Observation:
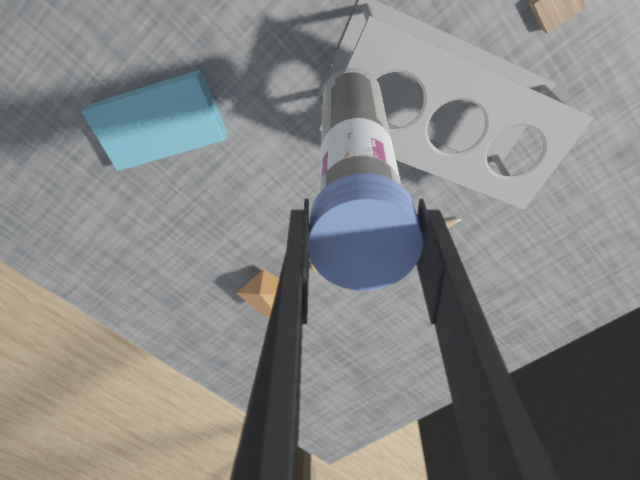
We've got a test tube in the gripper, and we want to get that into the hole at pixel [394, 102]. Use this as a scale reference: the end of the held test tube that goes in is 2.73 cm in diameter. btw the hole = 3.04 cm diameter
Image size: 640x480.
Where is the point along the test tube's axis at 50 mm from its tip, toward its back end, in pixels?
(355, 140)
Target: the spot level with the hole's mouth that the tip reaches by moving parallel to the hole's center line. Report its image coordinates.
(350, 83)
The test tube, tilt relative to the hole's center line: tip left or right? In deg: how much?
Right, 1°
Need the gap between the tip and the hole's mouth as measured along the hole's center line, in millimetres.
17.1 mm
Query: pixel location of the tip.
(351, 95)
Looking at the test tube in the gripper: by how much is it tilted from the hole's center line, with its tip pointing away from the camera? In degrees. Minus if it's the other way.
0
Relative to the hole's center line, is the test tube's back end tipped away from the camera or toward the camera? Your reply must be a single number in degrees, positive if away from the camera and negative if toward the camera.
0
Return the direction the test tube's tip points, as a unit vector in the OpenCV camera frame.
[0.02, -0.59, 0.81]
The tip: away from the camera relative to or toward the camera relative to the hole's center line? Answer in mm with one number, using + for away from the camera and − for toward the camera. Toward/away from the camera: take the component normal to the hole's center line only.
-15.5
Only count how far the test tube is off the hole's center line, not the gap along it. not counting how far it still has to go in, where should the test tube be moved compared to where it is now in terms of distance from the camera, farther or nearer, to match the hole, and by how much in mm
farther, 15.5 mm
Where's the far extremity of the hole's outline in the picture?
(399, 128)
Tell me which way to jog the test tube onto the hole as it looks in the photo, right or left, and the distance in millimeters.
Right, 19.5 millimeters
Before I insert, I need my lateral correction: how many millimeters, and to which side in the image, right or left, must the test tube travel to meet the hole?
19.5 mm, right
